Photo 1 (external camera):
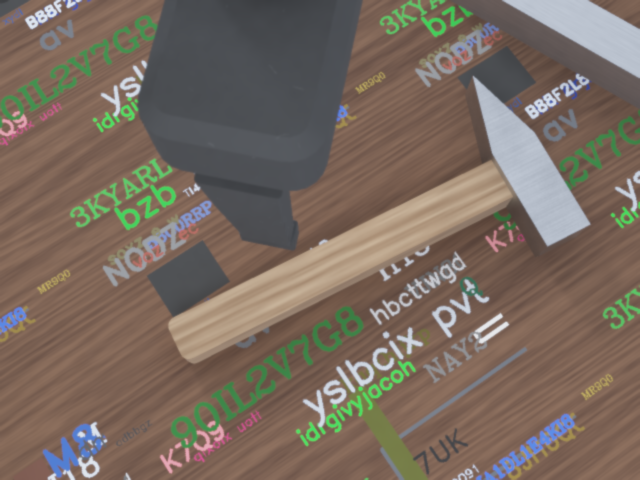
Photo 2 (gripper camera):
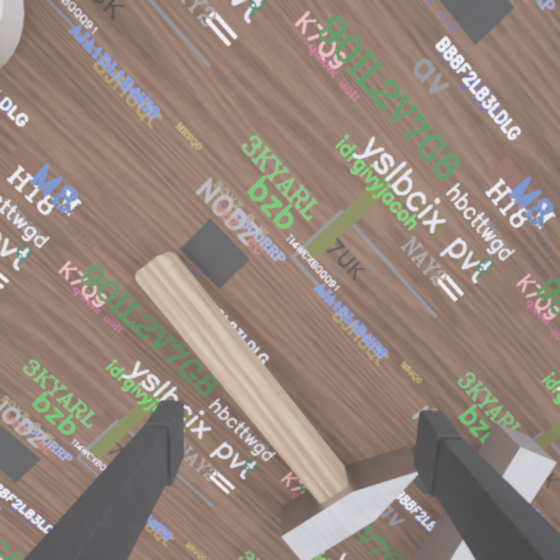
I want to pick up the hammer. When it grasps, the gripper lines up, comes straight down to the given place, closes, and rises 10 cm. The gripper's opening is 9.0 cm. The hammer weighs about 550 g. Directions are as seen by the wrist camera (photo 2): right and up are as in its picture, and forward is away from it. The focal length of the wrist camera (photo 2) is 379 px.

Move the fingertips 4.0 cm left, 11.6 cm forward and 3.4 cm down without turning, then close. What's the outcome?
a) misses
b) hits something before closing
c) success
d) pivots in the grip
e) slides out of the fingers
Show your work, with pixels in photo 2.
Open fingertips: (169, 411) and (298, 416)
Their height above the table: 1.2 cm
Way in: a finger hits the hammer at (299, 437).
Answer: b
